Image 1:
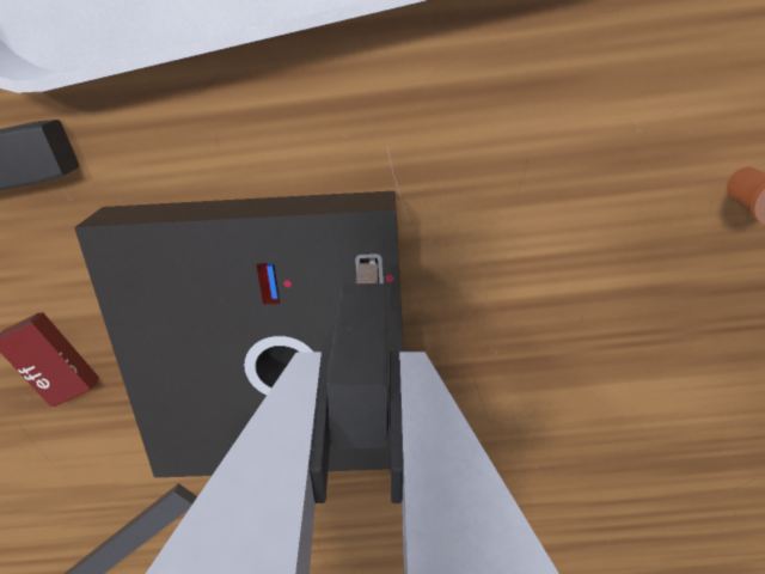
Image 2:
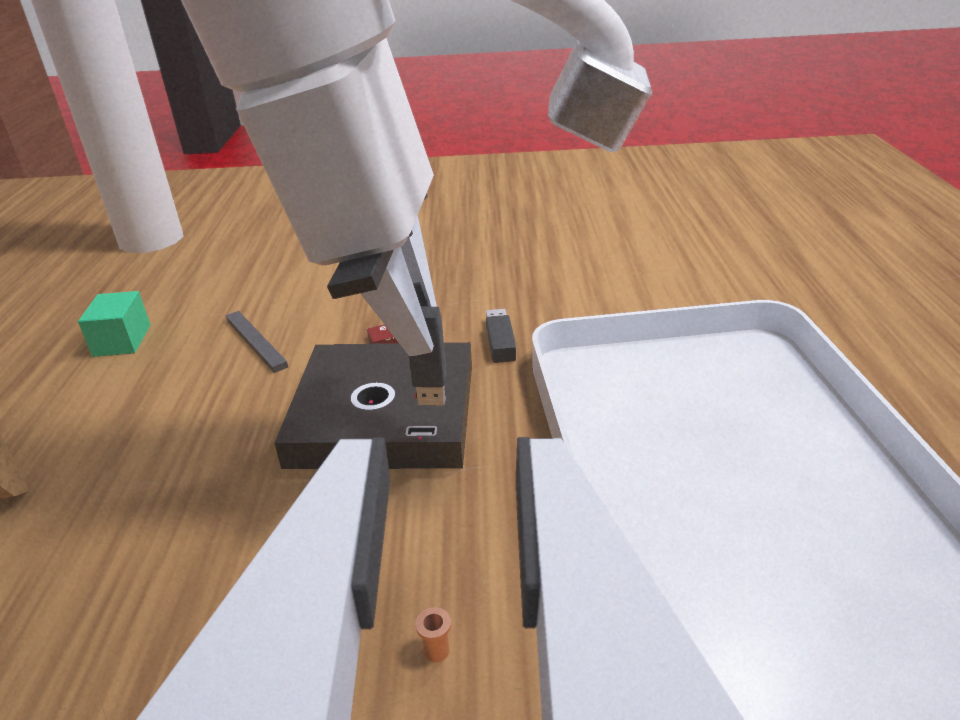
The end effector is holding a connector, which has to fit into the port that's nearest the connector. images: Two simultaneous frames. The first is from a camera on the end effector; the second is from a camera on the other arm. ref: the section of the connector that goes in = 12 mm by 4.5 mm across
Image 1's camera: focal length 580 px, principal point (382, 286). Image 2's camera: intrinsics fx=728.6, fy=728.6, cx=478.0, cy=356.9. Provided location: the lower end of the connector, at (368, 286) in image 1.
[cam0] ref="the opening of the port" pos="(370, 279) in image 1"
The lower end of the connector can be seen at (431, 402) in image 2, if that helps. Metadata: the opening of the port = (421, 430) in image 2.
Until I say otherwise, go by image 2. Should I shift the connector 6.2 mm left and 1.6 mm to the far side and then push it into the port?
No. Roll the connector 3 deg counterclockwise, as seen from its tail end. Then make that move, and slide it straight in.
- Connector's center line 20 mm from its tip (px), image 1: (364, 330)
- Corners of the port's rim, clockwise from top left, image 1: (359, 258), (377, 257), (380, 299), (362, 300)
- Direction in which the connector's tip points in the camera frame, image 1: [0.01, -0.45, 0.89]
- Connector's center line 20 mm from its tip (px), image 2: (428, 366)
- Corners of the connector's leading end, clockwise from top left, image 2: (419, 399), (445, 399), (444, 405), (417, 405)
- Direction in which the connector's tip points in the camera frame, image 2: [0.05, 0.83, 0.56]
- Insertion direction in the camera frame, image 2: [0.05, 0.83, 0.56]
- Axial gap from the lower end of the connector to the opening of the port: 17.1 mm
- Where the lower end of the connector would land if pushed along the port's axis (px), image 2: (434, 431)
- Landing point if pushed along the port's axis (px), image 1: (370, 257)

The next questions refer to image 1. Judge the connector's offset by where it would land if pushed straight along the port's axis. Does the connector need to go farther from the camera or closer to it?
Farther from the camera, by 6.4 mm.

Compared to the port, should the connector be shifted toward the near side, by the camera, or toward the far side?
Toward the far side, 6.4 mm.
